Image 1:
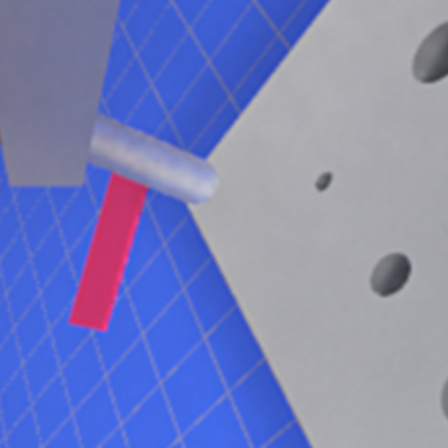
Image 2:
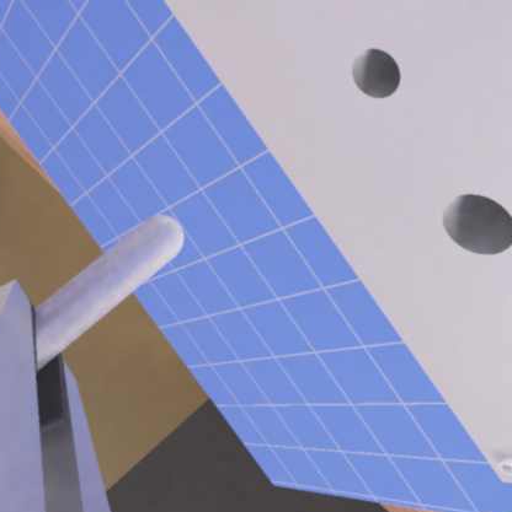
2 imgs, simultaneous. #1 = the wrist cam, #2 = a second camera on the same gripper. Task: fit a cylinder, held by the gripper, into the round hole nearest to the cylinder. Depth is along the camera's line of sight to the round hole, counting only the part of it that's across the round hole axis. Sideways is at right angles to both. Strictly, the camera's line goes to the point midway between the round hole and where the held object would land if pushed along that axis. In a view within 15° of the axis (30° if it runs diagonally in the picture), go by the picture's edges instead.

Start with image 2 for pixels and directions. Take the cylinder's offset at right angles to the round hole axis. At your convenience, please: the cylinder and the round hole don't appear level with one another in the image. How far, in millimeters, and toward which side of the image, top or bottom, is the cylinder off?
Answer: Toward the top, 1 mm
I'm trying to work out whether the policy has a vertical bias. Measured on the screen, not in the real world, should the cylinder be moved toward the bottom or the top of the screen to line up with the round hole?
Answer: Bottom
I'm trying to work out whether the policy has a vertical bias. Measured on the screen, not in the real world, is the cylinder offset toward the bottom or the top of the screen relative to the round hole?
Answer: Top
